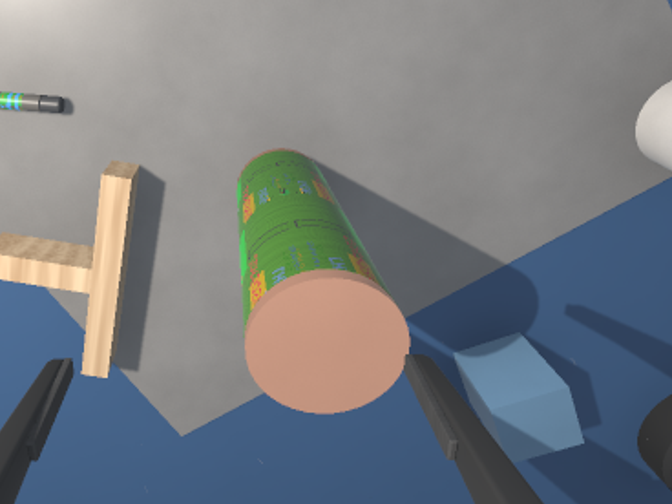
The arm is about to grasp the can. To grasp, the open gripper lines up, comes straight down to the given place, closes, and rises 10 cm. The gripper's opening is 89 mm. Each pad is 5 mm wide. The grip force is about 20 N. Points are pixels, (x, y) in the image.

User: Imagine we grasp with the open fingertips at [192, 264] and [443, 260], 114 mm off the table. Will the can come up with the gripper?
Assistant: No.
